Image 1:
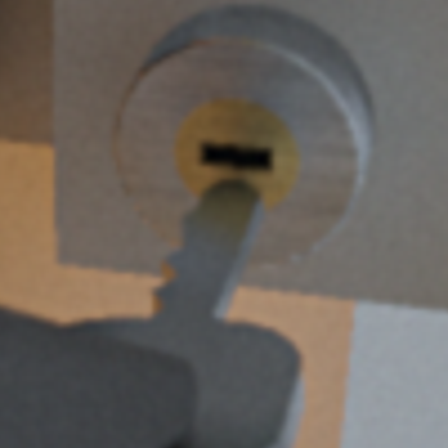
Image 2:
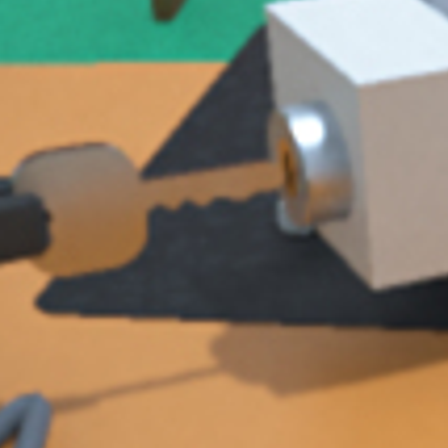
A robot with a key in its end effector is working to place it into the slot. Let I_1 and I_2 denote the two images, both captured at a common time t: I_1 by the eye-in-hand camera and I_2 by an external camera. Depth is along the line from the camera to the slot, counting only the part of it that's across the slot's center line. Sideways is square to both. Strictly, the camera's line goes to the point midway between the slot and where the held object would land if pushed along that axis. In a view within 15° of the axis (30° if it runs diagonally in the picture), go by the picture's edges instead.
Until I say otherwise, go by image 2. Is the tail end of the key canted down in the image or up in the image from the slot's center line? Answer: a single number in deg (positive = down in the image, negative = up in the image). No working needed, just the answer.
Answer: -1
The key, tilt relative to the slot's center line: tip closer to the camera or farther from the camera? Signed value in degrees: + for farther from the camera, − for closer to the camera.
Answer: -1
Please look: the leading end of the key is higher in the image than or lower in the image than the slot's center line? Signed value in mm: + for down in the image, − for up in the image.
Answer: 1.1
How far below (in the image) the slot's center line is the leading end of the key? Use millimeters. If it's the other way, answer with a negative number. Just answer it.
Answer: 1.1
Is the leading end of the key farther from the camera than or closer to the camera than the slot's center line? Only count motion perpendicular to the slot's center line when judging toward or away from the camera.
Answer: closer
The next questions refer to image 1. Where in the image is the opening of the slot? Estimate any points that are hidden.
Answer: (236, 156)
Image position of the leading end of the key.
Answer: (231, 191)
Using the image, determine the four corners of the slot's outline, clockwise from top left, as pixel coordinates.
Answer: (199, 140), (273, 148), (272, 173), (199, 165)
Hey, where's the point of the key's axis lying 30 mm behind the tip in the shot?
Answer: (175, 327)
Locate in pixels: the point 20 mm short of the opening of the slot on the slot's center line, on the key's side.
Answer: (198, 243)
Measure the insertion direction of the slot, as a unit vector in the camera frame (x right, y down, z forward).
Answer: [0.21, -0.35, 0.91]
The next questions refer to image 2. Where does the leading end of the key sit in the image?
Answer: (282, 174)
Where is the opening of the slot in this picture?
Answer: (288, 168)
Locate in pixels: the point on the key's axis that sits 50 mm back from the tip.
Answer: (56, 213)
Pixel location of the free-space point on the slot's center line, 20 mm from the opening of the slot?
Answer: (201, 184)
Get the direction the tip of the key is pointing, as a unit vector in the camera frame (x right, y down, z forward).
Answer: [0.90, -0.22, 0.39]
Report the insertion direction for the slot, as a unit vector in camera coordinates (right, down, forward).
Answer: [0.89, -0.23, 0.40]
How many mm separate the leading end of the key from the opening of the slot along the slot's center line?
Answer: 2.3 mm
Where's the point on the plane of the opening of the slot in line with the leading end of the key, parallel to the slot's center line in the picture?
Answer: (292, 172)
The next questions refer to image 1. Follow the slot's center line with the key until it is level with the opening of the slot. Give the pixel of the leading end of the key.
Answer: (235, 181)
